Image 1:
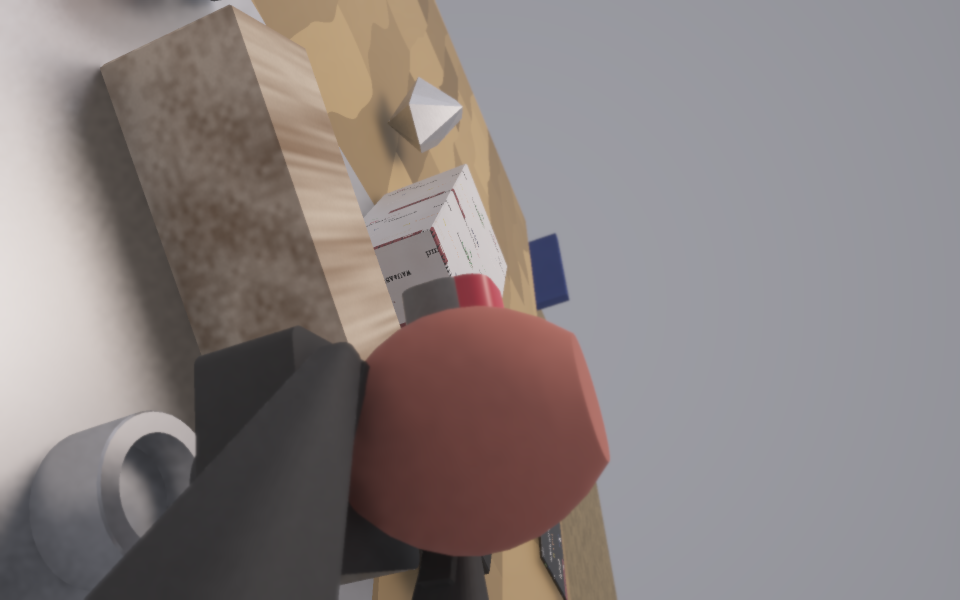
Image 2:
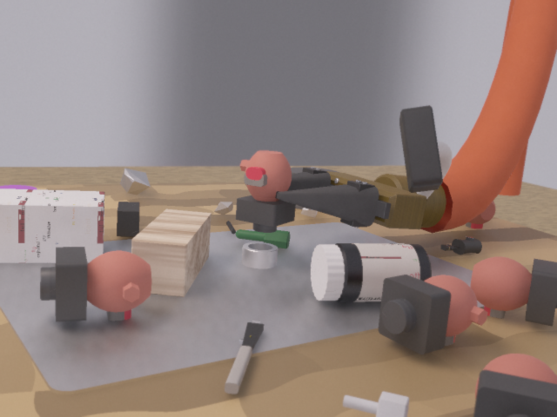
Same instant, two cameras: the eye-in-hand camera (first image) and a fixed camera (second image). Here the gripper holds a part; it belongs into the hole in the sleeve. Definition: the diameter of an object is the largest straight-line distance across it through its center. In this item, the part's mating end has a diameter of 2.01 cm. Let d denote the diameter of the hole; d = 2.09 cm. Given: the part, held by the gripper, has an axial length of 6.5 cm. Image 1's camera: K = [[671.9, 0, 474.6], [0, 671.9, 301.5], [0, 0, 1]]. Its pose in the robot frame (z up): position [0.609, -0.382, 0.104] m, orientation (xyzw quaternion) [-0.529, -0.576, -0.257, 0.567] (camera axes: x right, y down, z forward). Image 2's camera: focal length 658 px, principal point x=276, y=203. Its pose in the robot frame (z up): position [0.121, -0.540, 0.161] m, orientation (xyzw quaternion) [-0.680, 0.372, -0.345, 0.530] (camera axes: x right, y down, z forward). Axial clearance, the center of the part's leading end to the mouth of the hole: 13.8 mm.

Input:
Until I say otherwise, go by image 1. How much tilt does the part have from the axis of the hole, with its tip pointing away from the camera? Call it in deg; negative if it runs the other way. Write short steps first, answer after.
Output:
Tip at x=227, y=490
50 mm back along its center line: x=497, y=420
If it were straight, that would be at x=495, y=414
The difference has a component of 1.0 px away from the camera
At about 1.55 px/mm, that's 1.0 / 1.55 = 0.6 mm
Its rear end leans asin(0.6 / 50) = 1° that way, so its tip points toward the camera
Answer: -1

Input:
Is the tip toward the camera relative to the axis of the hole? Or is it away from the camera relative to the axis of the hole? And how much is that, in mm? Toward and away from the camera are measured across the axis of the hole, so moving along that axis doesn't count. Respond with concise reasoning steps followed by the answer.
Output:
Image 1: tip at x=227, y=490, hole at x=164, y=488
Image 2: tip at x=264, y=230, hole at x=260, y=246
Let g be the gap along the axis, d the offset away from image 1's camera, and s the offset downward in image 1
s ≈ 3.4 mm
In image 1 it looks 9.4 mm out along the axis: 0.76 g + 0.65 d - 0.01 s = 9.4
In image 2 it looks 2.6 mm across the axis (right is positive): -0.97 d + 0.26 s = 2.6
Solving: g = 13.9 mm, d = -1.8 mm
Answer: Toward, 1.8 mm

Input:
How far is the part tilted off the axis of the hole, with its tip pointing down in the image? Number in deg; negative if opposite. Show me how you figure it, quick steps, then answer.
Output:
Tip at x=227, y=490
50 mm back along its center line: x=497, y=420
If it were straight, that would be at x=495, y=414
The difference has a component of 6.8 px down in the image
At about 6.43 px/mm, that's 6.8 / 6.43 = 1.1 mm
Its rear end leans asin(1.1 / 50) = 1° that way, so its tip points up in the image
Answer: -1

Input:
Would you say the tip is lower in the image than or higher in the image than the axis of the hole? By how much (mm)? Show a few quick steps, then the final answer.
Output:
Tip at x=227, y=490, hole at x=164, y=488
Gap along the axis ≈ 13.8 mm
Pushed straight in, it lands at x=161, y=509
Its miss has a component of 19.1 px down in the image
Scale that way ≈ 5.63 px/mm
Offset = 19.1 / 5.63 = 3.4 mm
Answer: Lower, 3.4 mm

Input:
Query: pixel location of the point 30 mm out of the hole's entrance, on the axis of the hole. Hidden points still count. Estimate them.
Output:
x=308, y=446

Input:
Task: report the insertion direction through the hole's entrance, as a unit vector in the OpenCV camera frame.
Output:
[-0.93, 0.30, 0.22]

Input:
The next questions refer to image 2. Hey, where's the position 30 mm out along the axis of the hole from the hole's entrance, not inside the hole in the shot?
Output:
x=262, y=211

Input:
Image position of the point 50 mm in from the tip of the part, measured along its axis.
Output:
x=268, y=170

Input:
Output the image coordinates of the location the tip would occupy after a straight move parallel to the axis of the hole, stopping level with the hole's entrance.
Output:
x=263, y=246
